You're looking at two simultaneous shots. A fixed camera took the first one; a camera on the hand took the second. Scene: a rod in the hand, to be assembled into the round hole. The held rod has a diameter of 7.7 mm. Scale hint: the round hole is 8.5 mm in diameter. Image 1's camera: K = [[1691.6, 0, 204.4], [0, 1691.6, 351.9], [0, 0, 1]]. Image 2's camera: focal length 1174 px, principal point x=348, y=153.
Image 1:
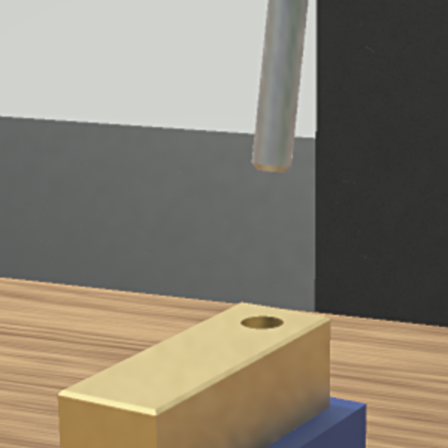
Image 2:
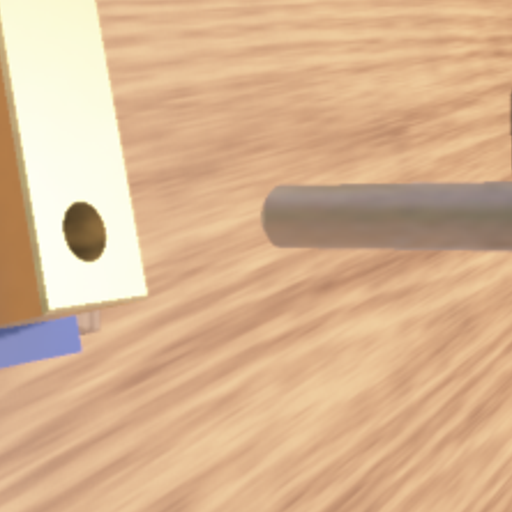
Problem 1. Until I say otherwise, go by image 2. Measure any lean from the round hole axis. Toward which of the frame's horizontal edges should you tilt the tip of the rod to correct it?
Toward the bottom edge
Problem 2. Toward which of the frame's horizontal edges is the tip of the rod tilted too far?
Toward the top edge
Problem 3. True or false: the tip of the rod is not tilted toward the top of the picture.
False
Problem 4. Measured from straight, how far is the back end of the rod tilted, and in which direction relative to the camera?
1.5°, toward the camera
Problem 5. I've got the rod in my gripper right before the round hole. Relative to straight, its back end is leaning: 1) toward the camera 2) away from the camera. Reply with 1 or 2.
1
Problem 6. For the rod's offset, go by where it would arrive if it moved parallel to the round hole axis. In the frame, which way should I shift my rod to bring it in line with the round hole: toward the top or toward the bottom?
top
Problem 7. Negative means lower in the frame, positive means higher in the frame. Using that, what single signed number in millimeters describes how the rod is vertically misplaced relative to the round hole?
-4 mm
